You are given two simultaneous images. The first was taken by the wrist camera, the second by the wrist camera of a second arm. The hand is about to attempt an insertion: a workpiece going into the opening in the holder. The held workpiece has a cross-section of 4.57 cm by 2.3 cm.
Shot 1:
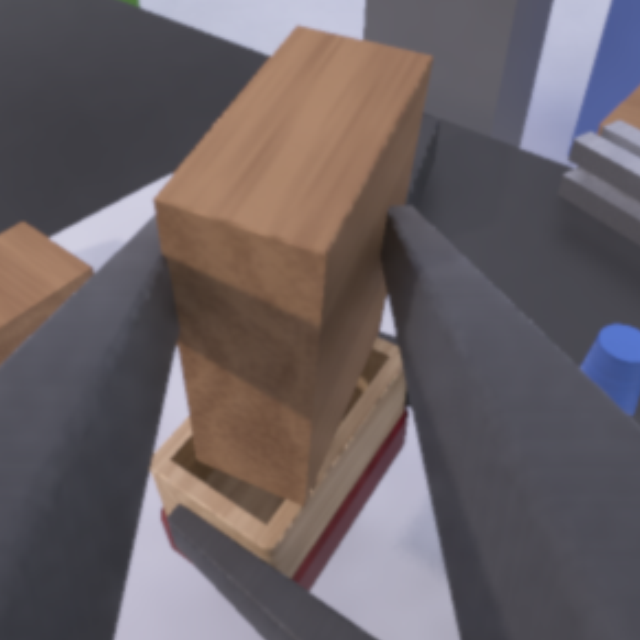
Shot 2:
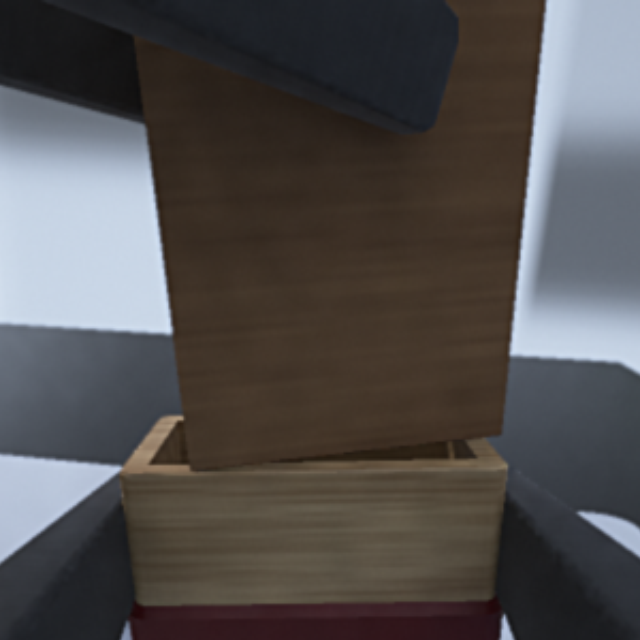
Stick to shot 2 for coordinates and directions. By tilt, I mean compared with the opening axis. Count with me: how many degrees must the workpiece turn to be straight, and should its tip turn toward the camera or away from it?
5 degrees, toward the camera.

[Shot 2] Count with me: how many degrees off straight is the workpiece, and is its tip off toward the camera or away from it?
5 degrees, away from the camera.

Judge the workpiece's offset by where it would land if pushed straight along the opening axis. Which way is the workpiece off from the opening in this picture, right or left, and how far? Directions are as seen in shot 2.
Right, 3.3 mm

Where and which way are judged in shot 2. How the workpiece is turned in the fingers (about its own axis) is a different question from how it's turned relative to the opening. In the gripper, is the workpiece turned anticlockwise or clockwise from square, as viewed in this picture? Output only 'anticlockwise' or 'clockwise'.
clockwise

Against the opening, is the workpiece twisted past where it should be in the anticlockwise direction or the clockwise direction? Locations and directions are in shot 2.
anticlockwise
